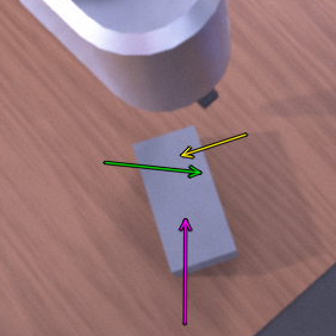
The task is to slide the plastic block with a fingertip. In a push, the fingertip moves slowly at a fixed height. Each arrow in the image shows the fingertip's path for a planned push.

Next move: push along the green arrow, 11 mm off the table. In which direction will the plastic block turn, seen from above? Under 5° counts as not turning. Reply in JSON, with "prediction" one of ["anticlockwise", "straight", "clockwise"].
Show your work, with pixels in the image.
The push goes from [104, 162] to [199, 172].
In the image, it goes mostly right.
The center of mass is at [185, 200].
The push's line passes above the center of mass.
Pushing right, above the center of mass, turns it clockwise.
Answer: {"prediction": "clockwise"}
